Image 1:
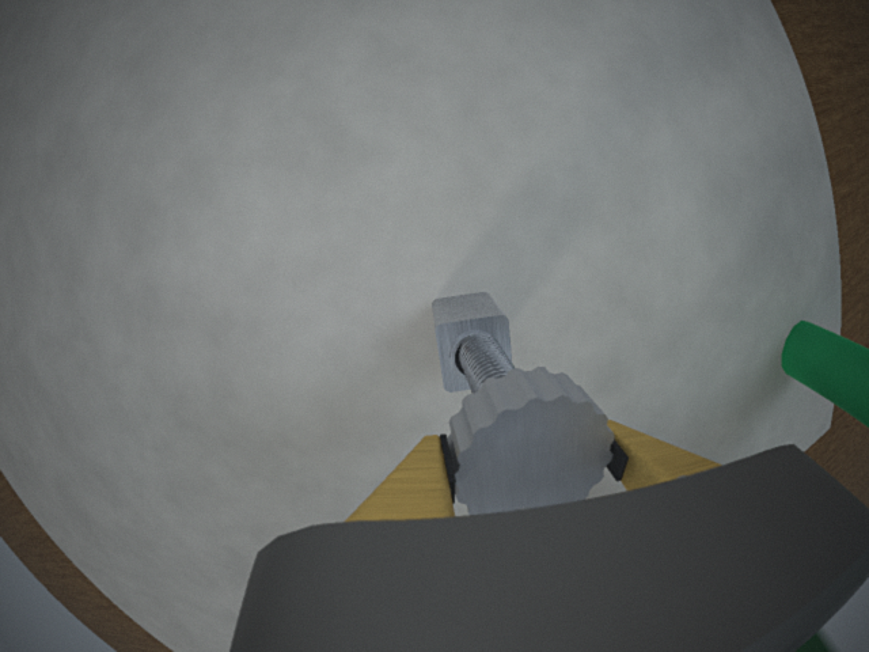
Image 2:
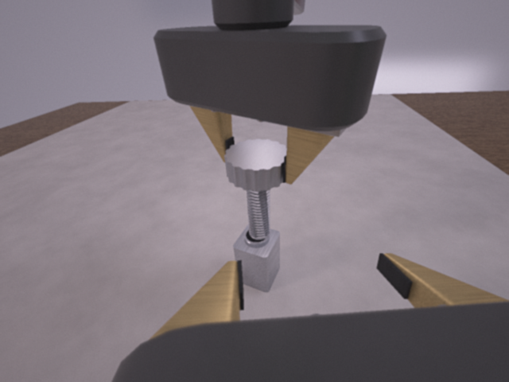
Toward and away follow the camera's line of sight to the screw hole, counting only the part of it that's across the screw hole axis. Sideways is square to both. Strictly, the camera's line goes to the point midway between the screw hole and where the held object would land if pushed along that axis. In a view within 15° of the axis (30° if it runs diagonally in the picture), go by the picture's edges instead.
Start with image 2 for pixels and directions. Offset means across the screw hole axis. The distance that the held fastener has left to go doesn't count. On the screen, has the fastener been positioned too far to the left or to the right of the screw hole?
It has been positioned too far to the right.
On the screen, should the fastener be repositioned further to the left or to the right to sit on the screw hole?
It should be repositioned further to the left.
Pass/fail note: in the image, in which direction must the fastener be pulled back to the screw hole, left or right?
Left
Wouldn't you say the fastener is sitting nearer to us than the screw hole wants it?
No
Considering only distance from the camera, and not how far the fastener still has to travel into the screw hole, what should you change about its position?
Move it closer to the camera
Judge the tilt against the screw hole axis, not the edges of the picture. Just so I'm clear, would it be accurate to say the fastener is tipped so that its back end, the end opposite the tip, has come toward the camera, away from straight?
Yes
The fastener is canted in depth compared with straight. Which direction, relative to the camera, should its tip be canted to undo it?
Toward the camera
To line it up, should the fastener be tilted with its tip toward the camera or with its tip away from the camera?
Tilt it 4° with its tip toward the camera.
